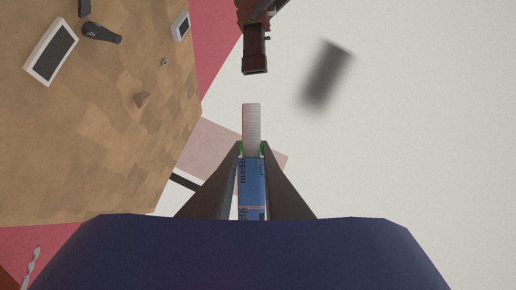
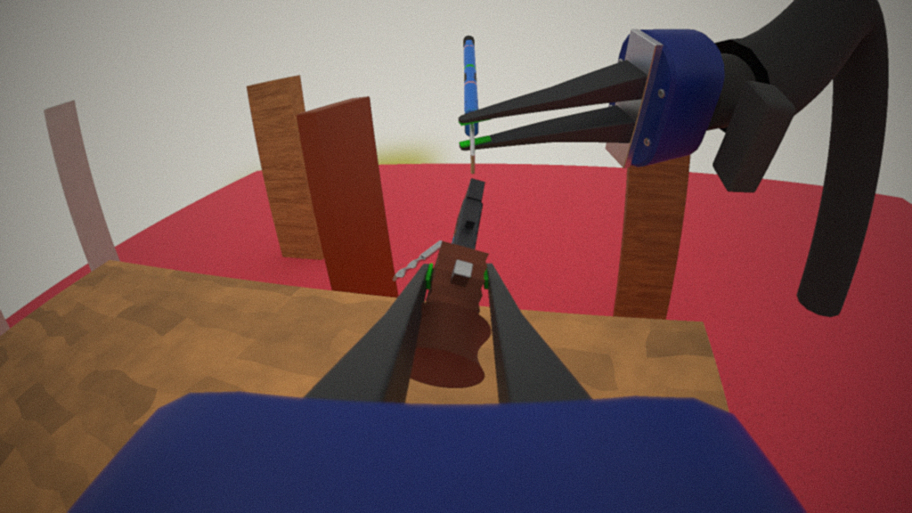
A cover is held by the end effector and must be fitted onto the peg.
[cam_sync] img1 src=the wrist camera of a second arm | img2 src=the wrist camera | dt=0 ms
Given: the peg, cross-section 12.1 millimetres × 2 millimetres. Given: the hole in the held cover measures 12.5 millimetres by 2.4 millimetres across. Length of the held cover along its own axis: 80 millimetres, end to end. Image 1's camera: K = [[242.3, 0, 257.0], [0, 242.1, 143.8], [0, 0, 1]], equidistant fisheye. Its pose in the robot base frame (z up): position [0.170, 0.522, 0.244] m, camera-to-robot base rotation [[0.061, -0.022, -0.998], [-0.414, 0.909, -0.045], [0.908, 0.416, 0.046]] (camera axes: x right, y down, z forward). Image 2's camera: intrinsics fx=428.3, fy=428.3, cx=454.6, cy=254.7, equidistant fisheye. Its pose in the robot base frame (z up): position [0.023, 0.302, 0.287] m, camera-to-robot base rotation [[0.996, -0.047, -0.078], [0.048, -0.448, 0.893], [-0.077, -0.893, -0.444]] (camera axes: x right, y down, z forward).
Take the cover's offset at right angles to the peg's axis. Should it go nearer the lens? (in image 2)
No
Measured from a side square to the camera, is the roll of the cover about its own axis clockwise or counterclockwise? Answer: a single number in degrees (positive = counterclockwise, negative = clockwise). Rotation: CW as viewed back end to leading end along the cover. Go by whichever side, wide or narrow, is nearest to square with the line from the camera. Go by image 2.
-6
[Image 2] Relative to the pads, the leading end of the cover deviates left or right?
right
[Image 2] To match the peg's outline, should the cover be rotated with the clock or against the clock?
against
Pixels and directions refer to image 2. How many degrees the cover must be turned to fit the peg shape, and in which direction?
14° counterclockwise
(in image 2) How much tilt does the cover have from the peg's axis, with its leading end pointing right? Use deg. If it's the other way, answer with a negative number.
9
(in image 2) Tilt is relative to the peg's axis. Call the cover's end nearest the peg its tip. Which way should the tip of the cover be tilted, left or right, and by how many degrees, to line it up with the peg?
Left, 9 degrees
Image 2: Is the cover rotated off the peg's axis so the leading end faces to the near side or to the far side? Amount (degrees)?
0 deg
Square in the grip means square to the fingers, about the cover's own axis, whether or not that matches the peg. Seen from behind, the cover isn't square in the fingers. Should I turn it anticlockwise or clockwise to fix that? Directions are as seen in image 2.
anticlockwise
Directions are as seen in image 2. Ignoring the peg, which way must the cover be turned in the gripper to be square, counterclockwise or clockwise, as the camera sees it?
It must be turned counterclockwise in the gripper.
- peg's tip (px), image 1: (251, 103)
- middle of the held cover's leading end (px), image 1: (254, 72)
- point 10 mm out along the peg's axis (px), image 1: (251, 88)
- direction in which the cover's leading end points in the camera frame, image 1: [0.01, 0.98, -0.18]
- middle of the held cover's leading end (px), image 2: (473, 192)
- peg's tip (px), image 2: (472, 165)
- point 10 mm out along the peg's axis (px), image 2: (473, 179)
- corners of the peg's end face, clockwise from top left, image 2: (471, 155), (474, 155), (474, 173), (471, 174)
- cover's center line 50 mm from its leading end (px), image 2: (453, 291)
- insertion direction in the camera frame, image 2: [0.01, -0.78, 0.63]
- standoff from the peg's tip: 21.0 mm
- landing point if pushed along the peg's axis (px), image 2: (472, 161)
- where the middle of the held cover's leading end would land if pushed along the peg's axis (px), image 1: (254, 103)
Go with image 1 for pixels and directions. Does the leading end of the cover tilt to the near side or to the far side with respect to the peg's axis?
near side
